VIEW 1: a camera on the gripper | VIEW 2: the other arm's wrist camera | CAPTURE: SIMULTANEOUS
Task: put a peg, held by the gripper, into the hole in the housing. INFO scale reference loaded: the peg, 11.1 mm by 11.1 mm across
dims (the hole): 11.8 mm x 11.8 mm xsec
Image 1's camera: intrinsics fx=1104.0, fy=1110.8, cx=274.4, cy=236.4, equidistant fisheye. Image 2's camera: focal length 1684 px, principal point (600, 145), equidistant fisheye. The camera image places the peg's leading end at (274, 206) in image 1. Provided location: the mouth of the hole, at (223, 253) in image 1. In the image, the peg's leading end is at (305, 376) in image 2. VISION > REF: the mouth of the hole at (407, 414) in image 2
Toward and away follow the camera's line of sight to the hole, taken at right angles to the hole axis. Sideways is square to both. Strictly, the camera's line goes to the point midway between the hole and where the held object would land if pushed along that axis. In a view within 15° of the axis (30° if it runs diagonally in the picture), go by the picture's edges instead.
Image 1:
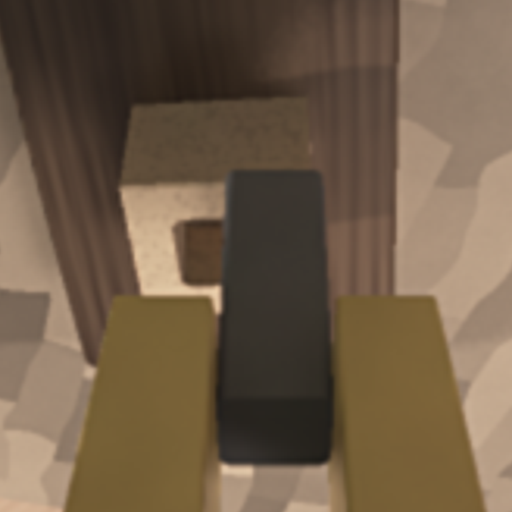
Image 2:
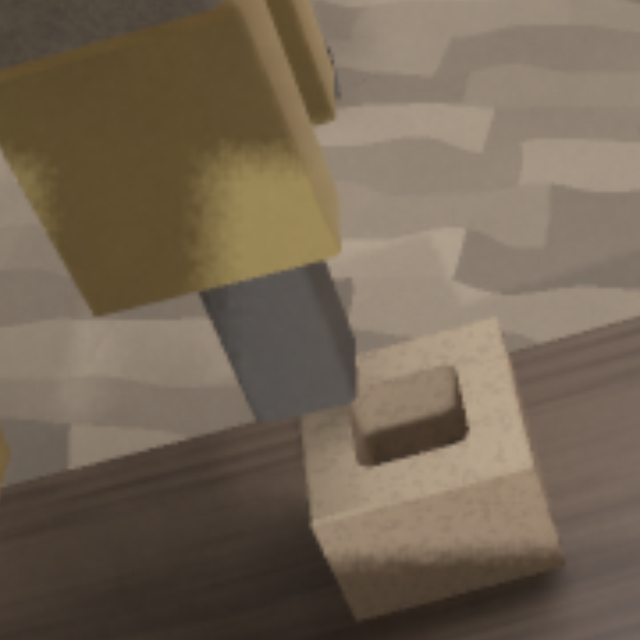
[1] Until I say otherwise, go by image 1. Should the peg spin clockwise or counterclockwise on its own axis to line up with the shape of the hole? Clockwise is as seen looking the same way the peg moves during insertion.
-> Counterclockwise
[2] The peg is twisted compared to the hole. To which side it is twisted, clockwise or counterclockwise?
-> Clockwise
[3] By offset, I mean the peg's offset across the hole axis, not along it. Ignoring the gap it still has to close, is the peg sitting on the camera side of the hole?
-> Yes
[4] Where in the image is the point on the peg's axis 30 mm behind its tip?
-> (274, 414)
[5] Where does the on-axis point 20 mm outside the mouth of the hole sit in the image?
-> (217, 379)
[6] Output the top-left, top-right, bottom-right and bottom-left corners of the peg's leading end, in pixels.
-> (225, 169), (323, 169), (321, 241), (228, 241)
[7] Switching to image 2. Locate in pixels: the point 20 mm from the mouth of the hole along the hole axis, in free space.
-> (353, 270)
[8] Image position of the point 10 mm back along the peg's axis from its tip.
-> (276, 307)
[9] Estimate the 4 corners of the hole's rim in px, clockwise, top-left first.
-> (346, 390), (454, 361), (471, 440), (357, 470)
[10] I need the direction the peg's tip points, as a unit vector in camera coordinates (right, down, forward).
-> [0.18, 0.78, 0.60]
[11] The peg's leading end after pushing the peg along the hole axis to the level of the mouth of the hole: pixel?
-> (312, 393)
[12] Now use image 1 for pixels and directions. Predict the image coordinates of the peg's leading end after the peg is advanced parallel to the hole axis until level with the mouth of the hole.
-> (274, 192)
